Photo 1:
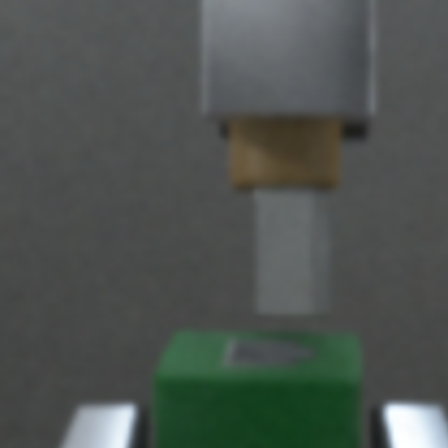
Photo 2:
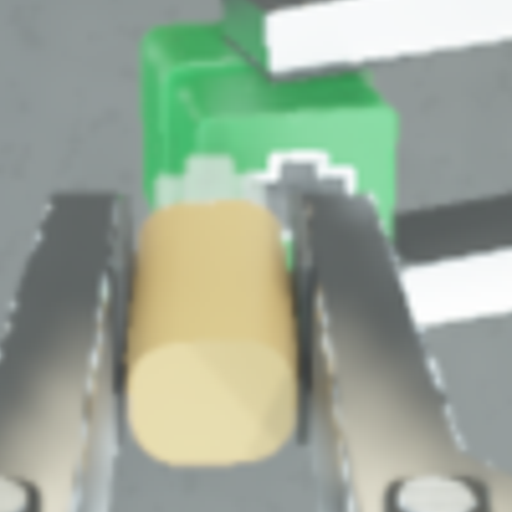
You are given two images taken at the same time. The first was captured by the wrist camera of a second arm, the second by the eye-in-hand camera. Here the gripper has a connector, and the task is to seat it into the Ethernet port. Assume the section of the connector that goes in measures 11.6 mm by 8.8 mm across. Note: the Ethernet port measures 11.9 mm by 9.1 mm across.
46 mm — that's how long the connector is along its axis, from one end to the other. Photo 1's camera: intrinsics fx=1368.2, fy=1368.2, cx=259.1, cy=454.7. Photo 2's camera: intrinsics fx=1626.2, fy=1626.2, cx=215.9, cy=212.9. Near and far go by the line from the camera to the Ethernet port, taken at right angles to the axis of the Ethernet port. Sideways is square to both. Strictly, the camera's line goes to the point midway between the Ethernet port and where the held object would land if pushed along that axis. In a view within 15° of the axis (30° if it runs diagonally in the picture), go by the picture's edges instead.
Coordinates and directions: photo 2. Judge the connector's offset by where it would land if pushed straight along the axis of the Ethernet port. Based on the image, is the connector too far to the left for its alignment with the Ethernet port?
Yes
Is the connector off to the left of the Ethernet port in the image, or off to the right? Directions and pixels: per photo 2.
It's off to the left.
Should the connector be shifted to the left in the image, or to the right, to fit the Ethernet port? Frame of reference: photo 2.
It should be shifted to the right.
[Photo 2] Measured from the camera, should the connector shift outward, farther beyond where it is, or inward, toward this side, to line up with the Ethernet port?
Outward
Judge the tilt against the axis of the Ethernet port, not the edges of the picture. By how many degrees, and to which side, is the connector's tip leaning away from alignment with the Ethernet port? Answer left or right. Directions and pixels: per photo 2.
9.6 degrees, right
